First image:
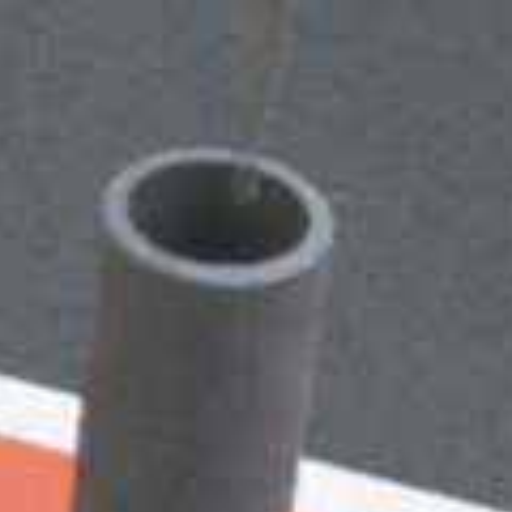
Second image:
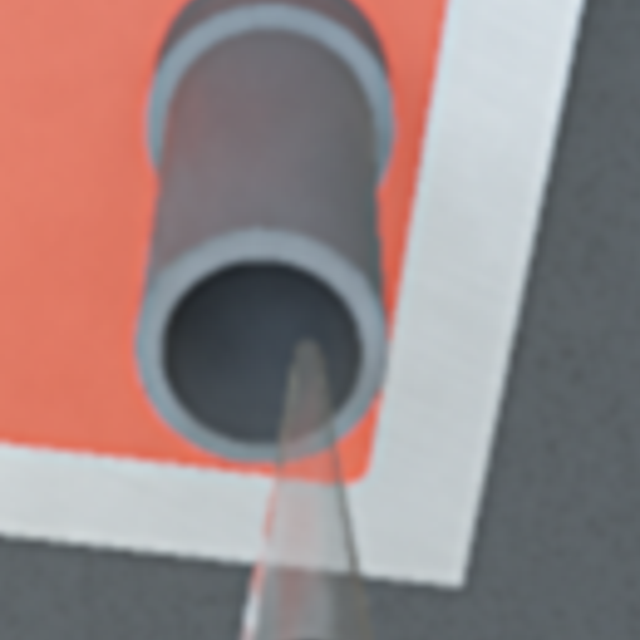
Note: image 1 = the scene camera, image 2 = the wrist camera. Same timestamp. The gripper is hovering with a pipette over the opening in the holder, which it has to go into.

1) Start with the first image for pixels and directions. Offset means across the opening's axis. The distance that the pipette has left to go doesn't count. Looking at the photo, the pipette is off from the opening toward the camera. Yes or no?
Yes
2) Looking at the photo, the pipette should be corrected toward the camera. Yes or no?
No
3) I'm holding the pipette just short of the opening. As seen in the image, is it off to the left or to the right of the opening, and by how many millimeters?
To the right, 1.9 mm
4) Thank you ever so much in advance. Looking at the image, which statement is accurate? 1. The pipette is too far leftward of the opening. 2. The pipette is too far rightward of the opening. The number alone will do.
2
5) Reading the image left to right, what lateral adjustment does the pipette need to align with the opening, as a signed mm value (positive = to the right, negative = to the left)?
-1.9 mm
